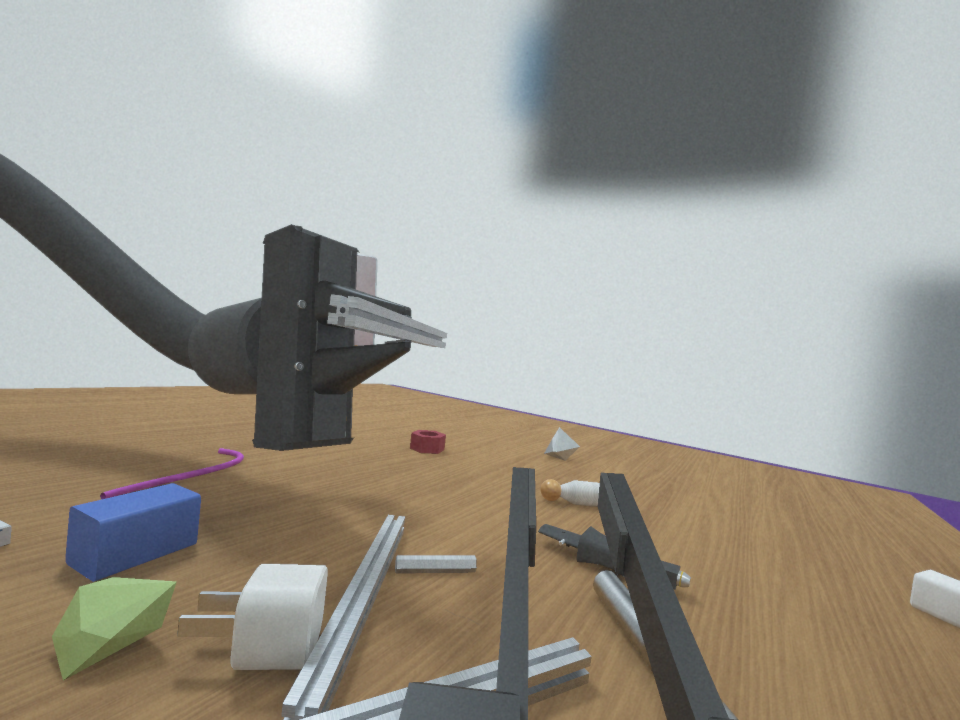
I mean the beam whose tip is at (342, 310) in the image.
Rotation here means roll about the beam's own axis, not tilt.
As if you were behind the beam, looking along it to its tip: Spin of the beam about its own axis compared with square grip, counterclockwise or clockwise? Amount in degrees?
counterclockwise, 7°
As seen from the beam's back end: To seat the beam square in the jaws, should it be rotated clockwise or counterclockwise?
clockwise
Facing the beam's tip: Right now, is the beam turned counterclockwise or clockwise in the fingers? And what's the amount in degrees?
clockwise, 7°
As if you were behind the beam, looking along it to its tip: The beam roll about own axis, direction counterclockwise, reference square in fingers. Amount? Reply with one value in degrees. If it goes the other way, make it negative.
7
